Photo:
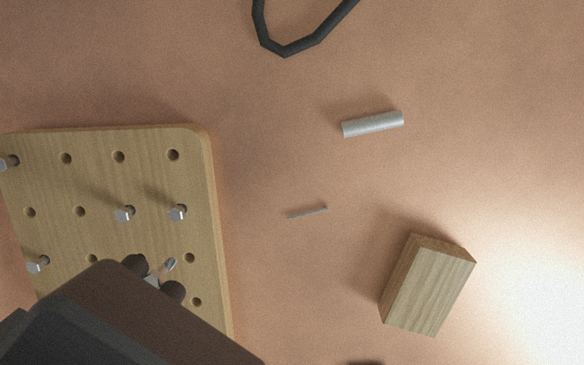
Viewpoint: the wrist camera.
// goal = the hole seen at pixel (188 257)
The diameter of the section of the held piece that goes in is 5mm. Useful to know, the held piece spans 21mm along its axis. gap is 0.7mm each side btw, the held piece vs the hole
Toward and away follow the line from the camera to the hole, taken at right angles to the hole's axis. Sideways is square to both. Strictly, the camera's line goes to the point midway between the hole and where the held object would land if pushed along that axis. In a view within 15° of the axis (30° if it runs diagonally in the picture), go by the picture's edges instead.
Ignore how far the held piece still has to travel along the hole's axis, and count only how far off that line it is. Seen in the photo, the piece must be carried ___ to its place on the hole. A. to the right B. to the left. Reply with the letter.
A
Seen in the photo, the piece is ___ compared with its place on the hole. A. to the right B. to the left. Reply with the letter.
B
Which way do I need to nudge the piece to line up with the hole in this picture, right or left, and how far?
Right, 6.4 mm
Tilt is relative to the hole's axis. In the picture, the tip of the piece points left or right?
right
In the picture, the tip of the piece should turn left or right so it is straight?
left
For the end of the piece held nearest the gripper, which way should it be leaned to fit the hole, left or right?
right
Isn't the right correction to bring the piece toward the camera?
No
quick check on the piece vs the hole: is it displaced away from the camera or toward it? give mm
toward the camera, 9.5 mm
